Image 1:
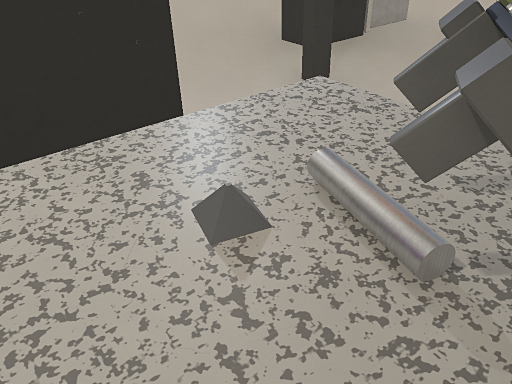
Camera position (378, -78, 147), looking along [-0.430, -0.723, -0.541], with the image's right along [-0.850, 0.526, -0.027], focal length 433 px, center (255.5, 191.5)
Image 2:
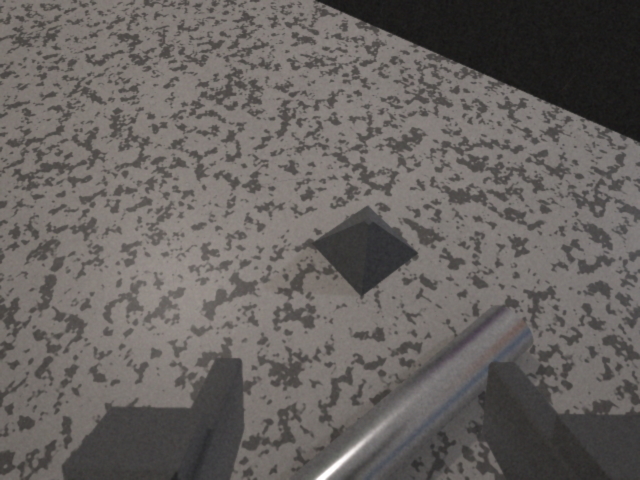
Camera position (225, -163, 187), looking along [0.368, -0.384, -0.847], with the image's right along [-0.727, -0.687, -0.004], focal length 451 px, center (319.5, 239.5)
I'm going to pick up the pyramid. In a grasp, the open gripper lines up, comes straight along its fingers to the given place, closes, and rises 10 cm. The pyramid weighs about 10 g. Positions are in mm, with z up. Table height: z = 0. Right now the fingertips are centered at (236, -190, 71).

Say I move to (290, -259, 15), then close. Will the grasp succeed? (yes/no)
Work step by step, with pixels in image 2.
Open fingertips: (297, 227) and (428, 228)
Their height above the table: 15 mm
Way in: clear.
The fingers overlap it by 9 mm from their tips.
They meet a corner or a slope.
That's too steep for friction to hold.
Answer: no
